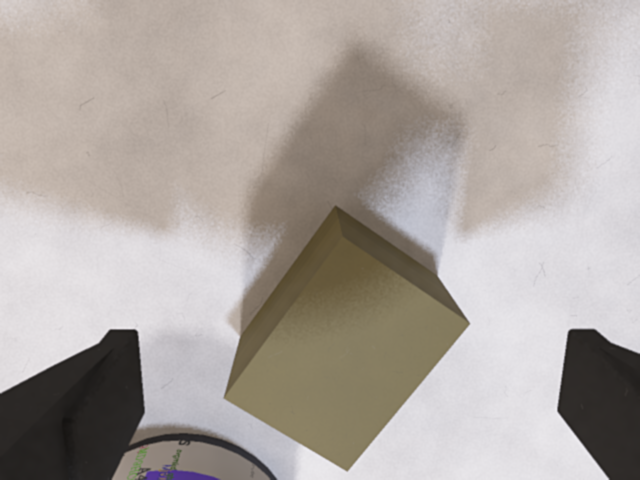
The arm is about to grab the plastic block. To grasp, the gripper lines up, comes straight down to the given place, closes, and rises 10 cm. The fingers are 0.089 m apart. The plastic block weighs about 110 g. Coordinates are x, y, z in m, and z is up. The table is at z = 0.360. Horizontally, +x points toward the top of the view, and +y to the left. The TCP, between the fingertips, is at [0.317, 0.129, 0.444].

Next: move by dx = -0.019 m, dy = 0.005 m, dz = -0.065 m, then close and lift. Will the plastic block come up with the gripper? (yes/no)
yes

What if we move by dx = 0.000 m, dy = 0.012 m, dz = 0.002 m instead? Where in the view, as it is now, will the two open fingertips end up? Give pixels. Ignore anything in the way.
[81, 377] and [509, 376]
